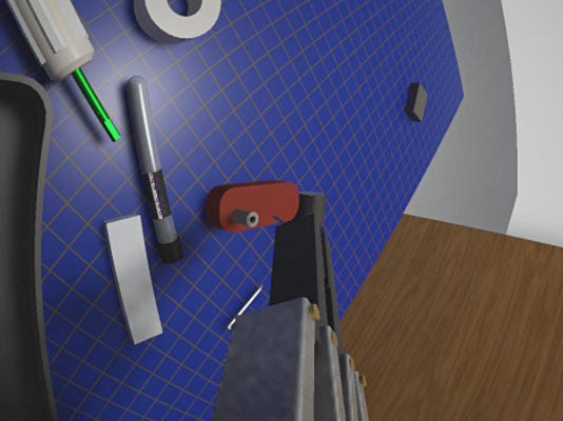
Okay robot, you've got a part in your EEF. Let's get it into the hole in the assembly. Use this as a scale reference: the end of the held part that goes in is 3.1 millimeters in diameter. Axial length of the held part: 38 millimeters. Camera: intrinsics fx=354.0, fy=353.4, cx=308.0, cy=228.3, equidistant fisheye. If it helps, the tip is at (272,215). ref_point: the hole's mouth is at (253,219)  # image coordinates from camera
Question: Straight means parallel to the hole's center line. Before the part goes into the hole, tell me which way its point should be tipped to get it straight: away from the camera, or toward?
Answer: Toward
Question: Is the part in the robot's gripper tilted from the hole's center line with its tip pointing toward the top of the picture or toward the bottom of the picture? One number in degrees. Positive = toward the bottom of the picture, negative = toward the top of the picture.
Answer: -13
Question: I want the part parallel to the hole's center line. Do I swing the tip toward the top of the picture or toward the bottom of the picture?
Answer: down
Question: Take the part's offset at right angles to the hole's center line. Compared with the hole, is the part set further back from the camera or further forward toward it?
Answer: Further back
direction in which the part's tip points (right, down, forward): [-0.56, -0.38, 0.74]
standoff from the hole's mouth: 10.6 mm
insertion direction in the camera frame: [-0.75, -0.19, 0.64]
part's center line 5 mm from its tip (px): (276,219)
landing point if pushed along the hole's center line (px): (258,212)
